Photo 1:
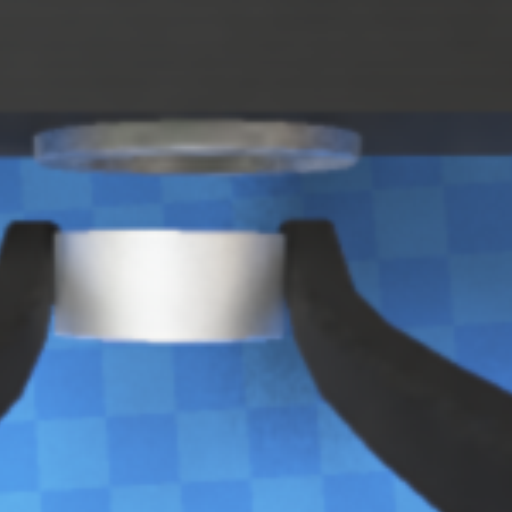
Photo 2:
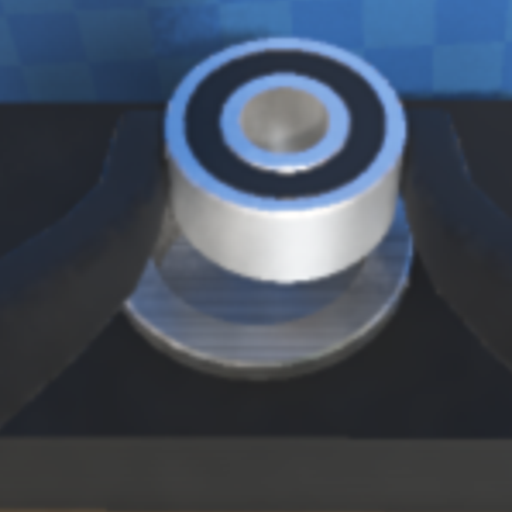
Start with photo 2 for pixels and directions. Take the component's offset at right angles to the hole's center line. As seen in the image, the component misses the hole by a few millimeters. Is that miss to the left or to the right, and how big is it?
To the right, 2.7 mm
